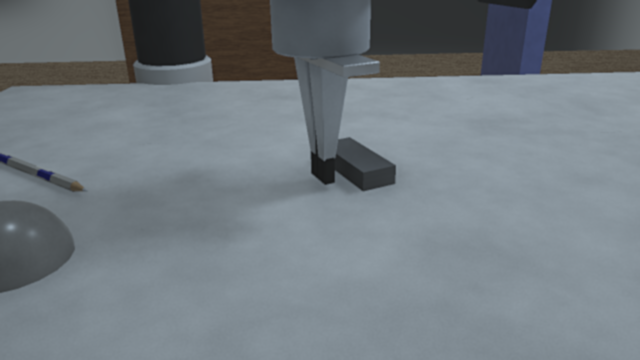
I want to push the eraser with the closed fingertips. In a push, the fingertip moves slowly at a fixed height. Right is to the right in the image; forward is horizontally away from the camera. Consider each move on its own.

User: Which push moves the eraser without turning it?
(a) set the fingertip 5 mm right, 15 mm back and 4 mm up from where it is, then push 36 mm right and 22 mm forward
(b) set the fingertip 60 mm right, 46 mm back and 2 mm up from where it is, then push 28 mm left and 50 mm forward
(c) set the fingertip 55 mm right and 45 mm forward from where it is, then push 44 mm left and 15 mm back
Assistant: (b)

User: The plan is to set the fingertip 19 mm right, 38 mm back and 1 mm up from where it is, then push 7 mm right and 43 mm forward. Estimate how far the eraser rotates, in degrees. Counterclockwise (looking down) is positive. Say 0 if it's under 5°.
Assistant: 17

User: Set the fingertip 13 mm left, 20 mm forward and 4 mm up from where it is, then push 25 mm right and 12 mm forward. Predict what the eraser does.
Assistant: It slides, and turns clockwise by about 15° (seen from above).

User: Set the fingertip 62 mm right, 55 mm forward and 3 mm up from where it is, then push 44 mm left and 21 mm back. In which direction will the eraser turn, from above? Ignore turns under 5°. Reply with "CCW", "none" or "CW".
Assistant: CCW

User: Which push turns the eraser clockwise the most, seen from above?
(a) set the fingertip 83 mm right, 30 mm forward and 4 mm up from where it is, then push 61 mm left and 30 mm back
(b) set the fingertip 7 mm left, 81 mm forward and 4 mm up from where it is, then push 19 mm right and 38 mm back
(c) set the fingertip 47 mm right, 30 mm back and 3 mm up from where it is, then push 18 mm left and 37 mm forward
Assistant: (a)
